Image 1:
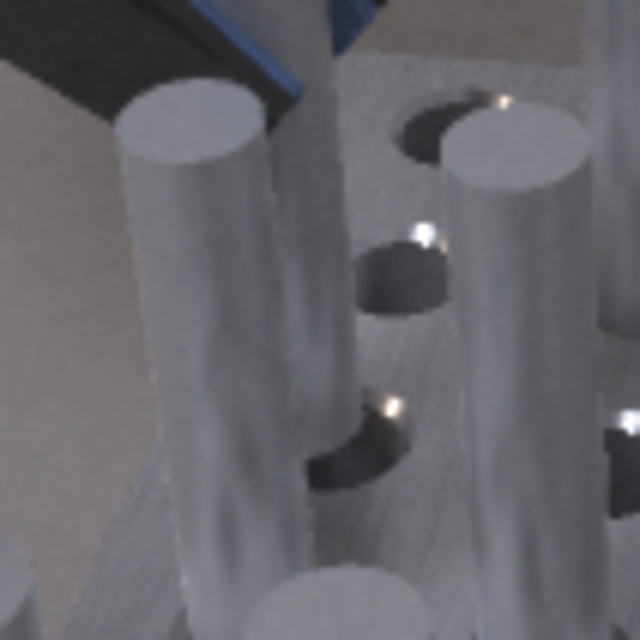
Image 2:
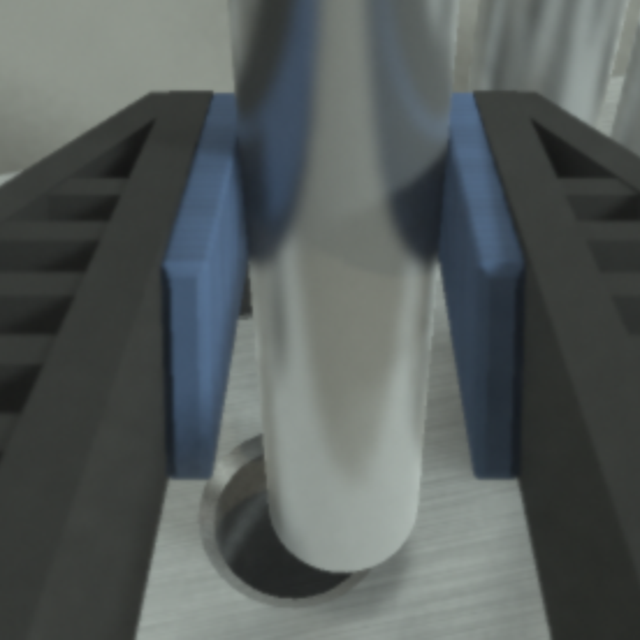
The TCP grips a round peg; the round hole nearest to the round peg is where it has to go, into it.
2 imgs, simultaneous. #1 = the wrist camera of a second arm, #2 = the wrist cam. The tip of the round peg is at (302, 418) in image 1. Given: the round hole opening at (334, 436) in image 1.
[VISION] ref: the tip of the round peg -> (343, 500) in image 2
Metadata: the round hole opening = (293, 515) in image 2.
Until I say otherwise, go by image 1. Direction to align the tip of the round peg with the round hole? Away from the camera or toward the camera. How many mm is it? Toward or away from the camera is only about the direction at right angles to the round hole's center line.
away, 2.8 mm
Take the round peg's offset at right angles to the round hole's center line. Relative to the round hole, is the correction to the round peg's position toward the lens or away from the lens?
Away from the lens
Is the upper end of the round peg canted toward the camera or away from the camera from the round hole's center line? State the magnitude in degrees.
away, 1.1 degrees
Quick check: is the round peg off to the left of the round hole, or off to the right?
It's off to the left.
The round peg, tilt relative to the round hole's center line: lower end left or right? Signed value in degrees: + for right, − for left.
-0.8
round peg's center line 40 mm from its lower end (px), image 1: (266, 55)
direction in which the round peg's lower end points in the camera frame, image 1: [0.03, 0.88, 0.48]
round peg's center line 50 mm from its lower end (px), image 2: (343, 105)
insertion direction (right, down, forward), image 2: [-0.02, 0.62, 0.78]
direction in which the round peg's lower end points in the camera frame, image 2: [0.00, 0.62, 0.78]
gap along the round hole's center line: 5.0 mm
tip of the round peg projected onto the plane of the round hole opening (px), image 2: (341, 526)
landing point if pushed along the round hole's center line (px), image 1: (306, 459)
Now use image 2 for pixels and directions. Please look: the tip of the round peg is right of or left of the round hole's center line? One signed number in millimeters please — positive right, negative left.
+3.9
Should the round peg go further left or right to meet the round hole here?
left
